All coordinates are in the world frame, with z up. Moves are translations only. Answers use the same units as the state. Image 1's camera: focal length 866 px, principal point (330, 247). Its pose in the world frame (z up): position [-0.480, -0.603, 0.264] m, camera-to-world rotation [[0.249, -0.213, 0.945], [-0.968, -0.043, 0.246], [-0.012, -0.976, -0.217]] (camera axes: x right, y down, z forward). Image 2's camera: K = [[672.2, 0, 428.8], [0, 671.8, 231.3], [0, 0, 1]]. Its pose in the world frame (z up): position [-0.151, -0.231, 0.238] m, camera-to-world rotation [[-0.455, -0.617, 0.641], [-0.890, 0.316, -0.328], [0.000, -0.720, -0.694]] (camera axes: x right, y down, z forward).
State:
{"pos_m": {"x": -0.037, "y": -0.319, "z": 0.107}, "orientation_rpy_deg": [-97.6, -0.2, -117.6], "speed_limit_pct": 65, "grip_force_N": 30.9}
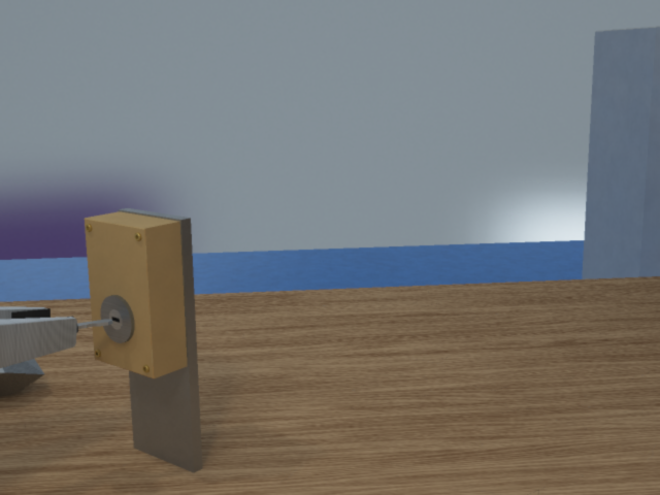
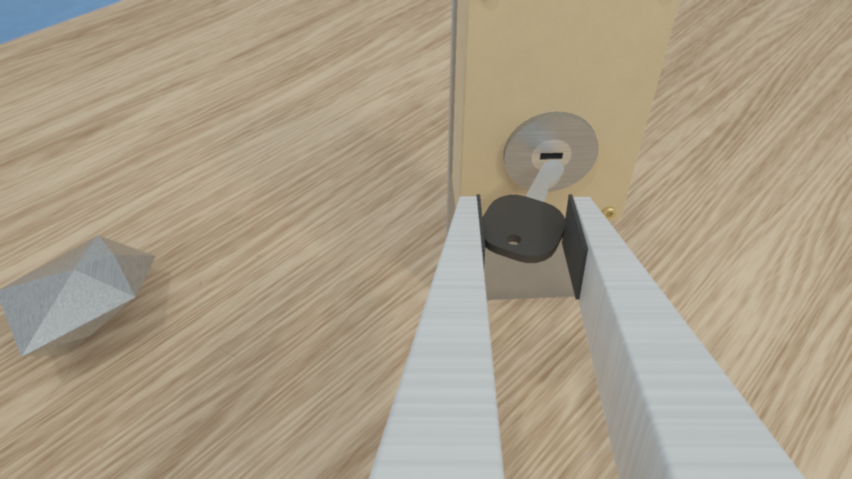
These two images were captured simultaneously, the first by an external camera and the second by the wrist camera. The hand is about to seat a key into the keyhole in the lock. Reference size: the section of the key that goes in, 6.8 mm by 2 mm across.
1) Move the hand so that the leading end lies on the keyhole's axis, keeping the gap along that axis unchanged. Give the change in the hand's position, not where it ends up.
{"x": 0.001, "y": 0.001, "z": 0.000}
